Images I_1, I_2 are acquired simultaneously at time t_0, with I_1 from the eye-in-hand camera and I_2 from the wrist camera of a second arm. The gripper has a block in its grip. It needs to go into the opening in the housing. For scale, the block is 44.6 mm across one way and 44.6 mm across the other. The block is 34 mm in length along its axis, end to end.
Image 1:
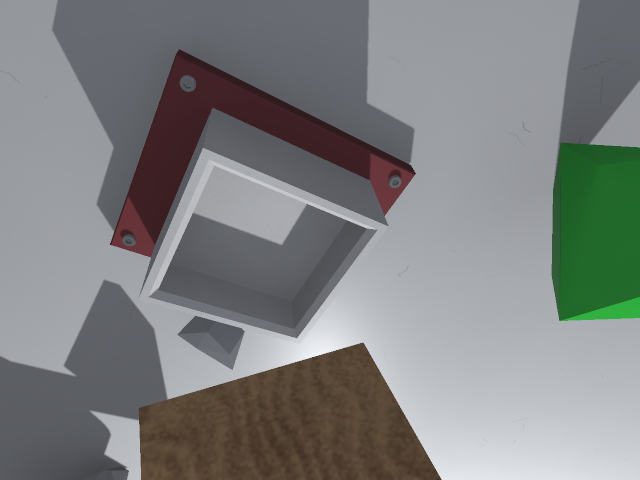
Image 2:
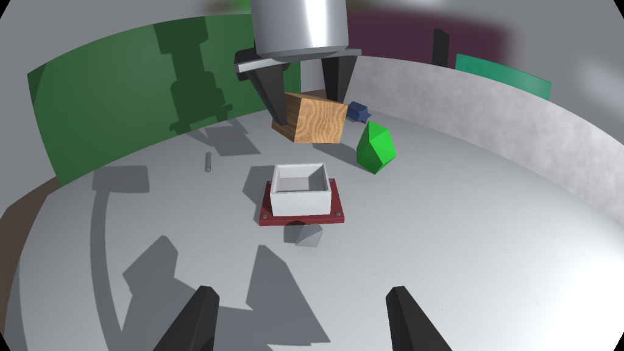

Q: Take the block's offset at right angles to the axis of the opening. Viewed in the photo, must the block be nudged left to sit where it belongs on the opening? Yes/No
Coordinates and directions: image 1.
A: Yes
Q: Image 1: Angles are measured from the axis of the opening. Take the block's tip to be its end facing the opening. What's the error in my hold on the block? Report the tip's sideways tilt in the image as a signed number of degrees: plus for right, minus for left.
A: -14°
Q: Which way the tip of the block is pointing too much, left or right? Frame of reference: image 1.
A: It points too much to the left.
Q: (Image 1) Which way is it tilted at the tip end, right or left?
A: left
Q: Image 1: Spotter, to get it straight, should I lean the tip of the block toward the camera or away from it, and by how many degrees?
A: Toward the camera, 2°
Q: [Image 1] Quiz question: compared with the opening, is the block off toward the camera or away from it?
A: Away from it
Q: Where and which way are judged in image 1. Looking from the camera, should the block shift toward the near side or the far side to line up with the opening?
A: Near side
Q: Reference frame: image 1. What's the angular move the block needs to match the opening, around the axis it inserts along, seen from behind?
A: 29 degrees clockwise
